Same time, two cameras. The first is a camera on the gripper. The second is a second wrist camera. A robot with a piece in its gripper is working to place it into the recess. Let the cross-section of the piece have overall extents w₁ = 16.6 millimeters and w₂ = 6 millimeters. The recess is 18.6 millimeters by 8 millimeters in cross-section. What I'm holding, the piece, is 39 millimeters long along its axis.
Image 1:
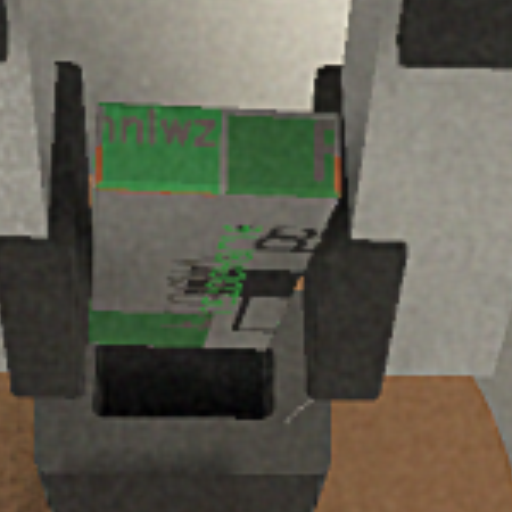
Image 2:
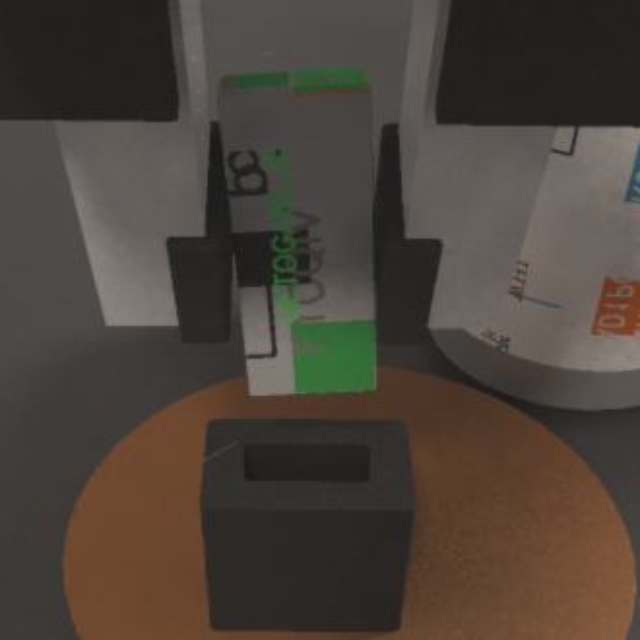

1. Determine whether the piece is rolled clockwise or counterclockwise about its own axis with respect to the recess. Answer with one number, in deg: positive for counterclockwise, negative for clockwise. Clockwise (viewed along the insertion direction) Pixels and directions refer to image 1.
0
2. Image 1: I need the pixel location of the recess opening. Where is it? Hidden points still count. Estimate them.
(183, 380)
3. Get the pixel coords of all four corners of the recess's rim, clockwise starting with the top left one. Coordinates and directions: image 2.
(244, 443), (370, 444), (373, 481), (242, 480)
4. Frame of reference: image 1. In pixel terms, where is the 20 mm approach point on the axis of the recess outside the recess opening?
(184, 305)
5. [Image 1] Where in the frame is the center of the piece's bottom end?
(178, 315)
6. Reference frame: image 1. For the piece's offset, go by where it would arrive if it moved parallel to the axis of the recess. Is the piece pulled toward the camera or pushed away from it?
pushed
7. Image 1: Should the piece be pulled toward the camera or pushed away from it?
pulled
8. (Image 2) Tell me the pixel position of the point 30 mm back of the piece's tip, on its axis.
(298, 160)
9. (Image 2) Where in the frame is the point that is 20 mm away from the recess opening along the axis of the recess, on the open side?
(309, 348)
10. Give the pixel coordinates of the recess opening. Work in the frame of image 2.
(307, 462)
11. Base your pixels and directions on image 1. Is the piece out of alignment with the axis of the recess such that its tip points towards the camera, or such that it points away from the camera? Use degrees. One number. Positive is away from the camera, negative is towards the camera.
+5
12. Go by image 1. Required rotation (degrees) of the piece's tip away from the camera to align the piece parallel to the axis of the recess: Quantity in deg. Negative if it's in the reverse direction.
-5
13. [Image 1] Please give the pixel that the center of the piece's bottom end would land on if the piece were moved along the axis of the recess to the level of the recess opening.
(178, 371)
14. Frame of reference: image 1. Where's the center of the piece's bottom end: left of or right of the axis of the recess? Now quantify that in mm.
Left, 0.5 mm
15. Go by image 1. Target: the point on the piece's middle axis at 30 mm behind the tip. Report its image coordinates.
(207, 196)
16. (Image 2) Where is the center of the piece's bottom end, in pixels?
(313, 383)
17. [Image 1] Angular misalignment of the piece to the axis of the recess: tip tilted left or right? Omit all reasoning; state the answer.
Left
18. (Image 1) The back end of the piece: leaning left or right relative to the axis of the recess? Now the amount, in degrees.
Right, 4°
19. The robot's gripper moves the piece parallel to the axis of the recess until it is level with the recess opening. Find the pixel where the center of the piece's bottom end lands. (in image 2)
(311, 467)
